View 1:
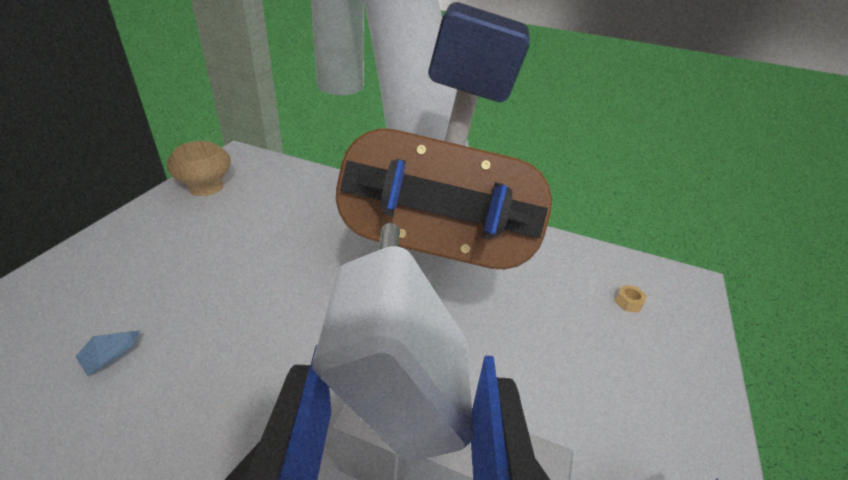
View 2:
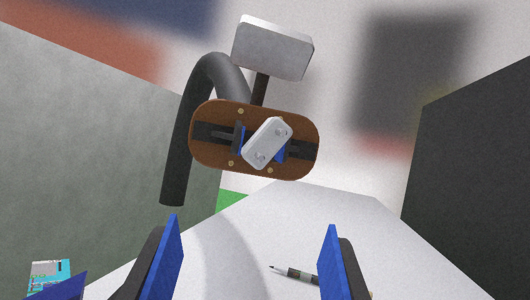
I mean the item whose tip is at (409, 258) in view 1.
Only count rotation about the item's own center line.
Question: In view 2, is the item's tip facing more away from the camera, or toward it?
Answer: toward
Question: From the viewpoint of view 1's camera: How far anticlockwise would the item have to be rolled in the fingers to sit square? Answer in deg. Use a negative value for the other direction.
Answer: -31
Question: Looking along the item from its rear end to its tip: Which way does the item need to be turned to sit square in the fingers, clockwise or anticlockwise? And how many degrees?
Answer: 31° clockwise
